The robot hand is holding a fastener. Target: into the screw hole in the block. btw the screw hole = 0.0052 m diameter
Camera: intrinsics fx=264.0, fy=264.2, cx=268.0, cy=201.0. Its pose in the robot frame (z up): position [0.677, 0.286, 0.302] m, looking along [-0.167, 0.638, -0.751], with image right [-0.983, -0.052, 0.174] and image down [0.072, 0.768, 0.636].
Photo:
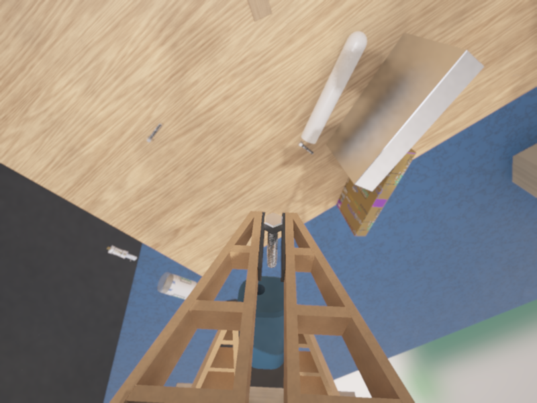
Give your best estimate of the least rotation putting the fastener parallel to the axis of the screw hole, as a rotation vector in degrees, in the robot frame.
[2, 0, 0]
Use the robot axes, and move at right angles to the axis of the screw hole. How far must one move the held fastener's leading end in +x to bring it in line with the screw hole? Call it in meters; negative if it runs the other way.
+0.006
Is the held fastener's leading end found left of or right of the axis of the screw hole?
right
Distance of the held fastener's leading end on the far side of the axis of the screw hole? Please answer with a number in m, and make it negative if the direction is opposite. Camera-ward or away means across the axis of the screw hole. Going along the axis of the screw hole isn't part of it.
+0.004
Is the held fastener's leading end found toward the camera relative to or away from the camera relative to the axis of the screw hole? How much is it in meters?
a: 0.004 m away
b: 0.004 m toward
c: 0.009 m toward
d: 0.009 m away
a
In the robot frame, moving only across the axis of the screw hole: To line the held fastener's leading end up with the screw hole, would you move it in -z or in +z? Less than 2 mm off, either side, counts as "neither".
+z
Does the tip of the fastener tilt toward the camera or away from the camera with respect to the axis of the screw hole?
away
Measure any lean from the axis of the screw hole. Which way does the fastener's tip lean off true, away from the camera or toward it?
Away
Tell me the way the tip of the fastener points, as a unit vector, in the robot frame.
[-0.05, 1.00, -0.04]
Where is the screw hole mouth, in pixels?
(259, 289)
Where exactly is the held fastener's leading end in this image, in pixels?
(271, 264)
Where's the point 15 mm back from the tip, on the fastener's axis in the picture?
(272, 241)
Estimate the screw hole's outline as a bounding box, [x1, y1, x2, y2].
[253, 284, 265, 295]
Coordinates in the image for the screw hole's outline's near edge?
(259, 295)
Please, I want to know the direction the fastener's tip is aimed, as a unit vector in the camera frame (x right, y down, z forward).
[-0.01, 0.74, 0.68]
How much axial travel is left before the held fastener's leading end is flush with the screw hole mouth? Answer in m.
0.013 m
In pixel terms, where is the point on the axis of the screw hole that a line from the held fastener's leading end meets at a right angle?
(258, 272)
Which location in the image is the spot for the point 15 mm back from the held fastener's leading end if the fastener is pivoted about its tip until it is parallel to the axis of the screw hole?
(272, 240)
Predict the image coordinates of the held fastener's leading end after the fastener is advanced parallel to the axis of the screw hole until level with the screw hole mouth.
(271, 281)
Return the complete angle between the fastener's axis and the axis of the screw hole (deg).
2
